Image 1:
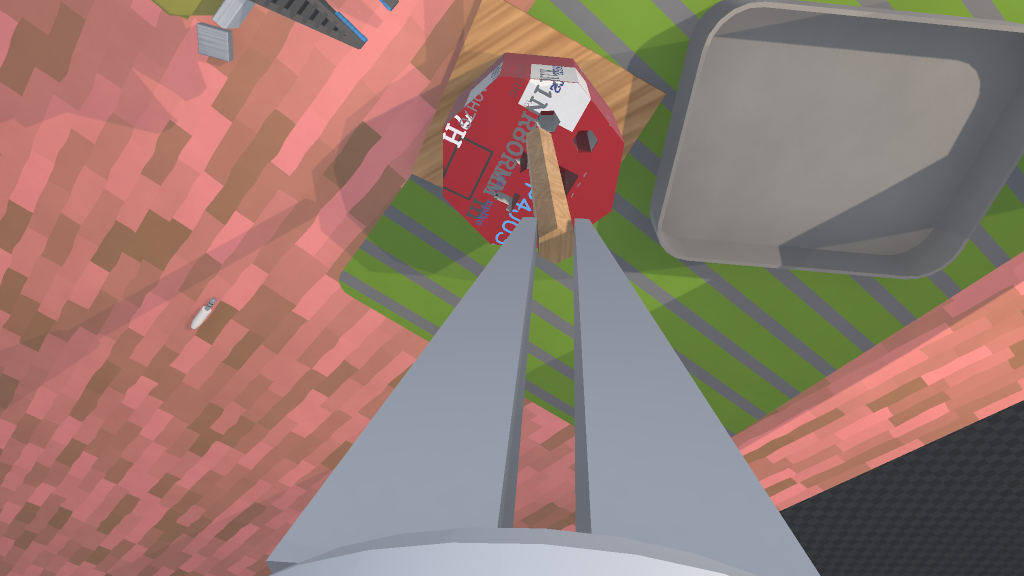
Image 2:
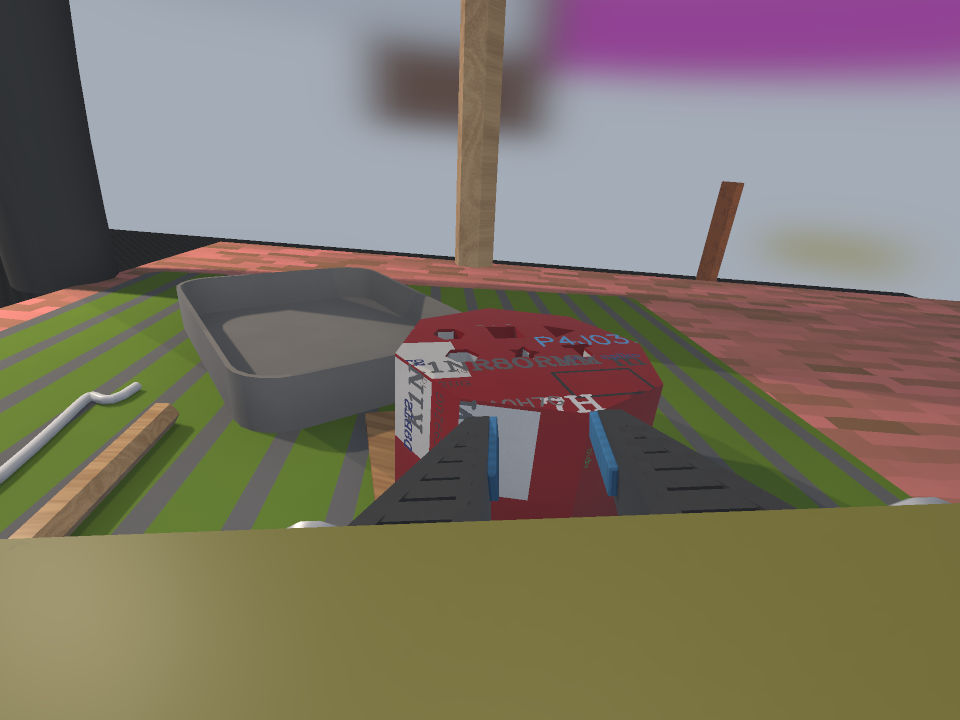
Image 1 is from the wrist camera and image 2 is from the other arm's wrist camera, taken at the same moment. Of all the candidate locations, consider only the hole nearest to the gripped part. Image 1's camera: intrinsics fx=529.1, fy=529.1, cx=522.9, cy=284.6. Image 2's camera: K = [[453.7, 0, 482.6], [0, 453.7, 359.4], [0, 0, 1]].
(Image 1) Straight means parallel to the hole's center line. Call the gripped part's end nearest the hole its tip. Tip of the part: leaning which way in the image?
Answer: Left

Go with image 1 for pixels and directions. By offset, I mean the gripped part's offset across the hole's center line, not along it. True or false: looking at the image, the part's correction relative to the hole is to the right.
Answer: True

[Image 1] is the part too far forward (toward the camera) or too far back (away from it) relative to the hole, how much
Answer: too far forward, 2.2 mm

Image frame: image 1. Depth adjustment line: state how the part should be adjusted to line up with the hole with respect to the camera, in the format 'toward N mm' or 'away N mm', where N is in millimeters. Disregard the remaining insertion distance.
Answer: away 2.2 mm
